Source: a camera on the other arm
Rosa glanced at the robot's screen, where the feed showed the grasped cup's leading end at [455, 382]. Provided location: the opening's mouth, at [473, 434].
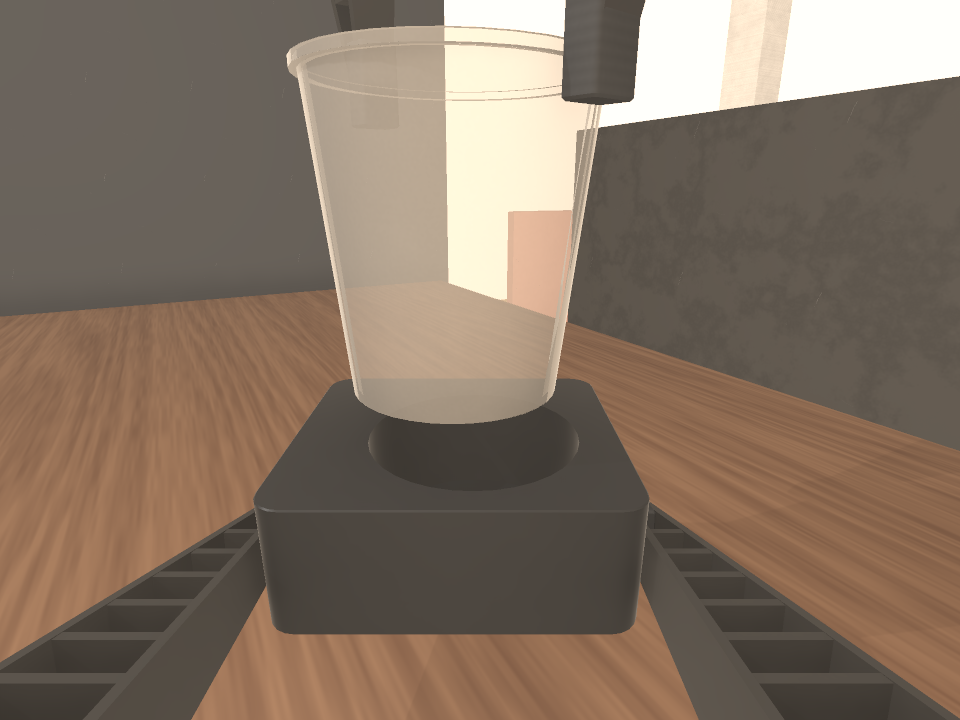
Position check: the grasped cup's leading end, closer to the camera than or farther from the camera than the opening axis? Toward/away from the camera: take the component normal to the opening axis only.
farther
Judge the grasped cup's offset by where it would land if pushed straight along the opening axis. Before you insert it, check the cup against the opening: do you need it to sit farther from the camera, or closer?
Closer
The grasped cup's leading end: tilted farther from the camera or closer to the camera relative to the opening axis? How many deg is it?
1° closer
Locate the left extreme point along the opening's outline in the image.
[369, 435]
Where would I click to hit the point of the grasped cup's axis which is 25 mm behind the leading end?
[454, 280]
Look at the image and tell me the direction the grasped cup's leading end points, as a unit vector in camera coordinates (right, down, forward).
[-0.01, 0.95, 0.31]
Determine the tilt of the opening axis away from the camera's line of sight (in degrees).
64
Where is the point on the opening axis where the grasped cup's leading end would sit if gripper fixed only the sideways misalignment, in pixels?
[473, 389]
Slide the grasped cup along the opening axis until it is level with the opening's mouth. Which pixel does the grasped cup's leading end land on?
[455, 426]
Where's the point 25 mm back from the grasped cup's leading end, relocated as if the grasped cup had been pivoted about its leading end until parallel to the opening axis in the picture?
[453, 280]
